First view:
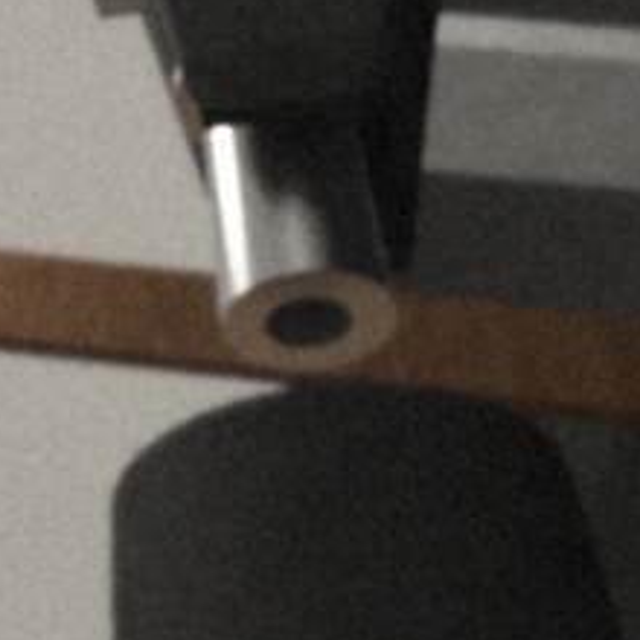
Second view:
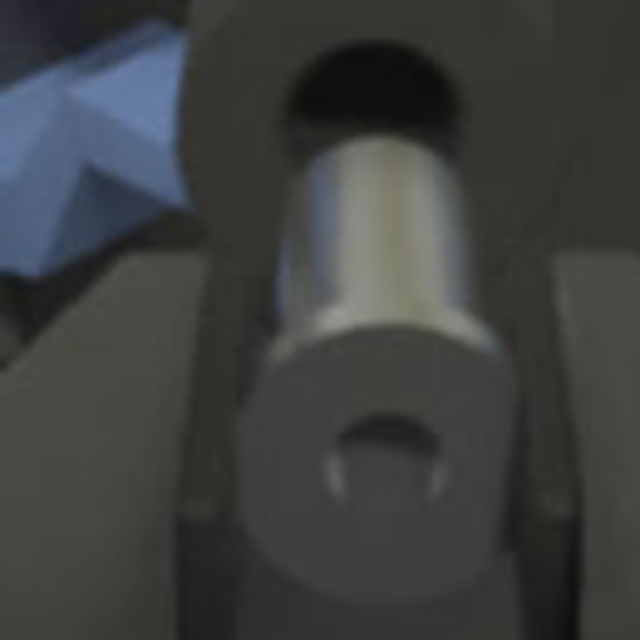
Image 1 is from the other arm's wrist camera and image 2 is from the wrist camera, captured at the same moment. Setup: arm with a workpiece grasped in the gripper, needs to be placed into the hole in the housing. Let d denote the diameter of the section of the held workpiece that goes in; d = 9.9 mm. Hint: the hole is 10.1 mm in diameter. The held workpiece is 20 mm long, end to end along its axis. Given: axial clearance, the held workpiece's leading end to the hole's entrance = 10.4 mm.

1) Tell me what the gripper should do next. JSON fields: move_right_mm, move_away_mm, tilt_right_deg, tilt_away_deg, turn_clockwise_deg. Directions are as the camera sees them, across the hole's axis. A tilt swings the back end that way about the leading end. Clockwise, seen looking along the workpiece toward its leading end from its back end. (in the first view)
{"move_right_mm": 0.0, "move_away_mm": 0.0, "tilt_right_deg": 0, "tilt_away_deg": 0, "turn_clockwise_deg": 0}
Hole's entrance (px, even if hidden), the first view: [335, 499]
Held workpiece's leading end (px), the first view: [308, 323]
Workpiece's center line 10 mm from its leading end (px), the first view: [287, 187]
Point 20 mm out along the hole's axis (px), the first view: [287, 192]
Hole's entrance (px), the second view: [373, 133]
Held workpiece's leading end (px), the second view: [377, 227]
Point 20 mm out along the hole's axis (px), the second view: [381, 329]
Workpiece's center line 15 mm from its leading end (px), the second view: [384, 397]
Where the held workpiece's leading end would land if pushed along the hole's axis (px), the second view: [373, 134]
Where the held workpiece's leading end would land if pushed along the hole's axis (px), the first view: [336, 499]
